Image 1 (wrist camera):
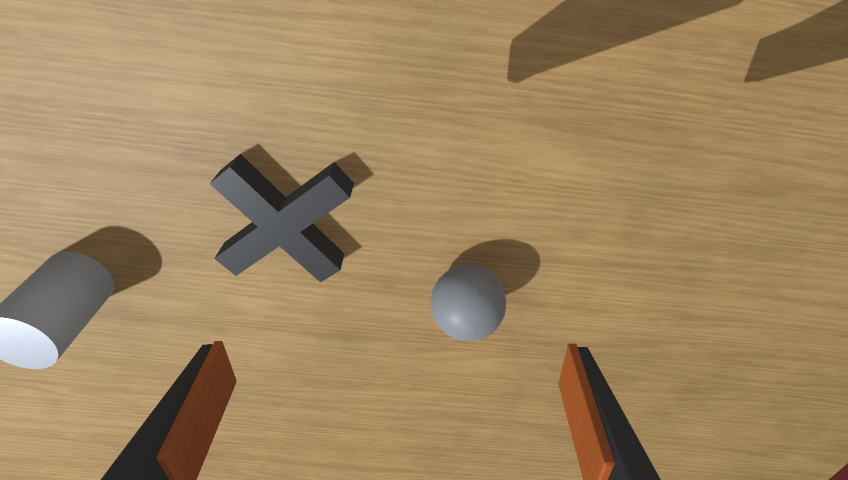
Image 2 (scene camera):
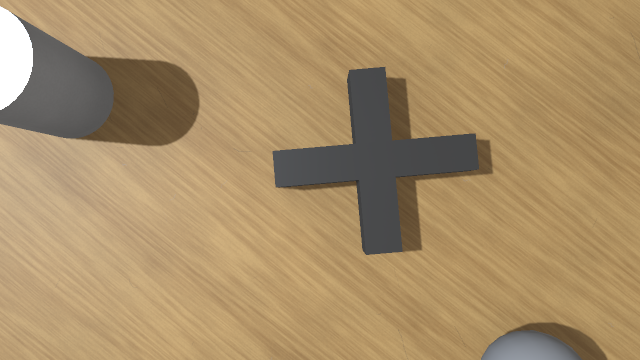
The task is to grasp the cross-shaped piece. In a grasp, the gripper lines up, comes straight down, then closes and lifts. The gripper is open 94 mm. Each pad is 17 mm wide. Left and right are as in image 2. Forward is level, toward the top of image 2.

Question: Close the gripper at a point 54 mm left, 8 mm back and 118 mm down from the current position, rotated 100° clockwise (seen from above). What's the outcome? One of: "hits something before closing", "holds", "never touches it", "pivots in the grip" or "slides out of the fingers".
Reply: holds
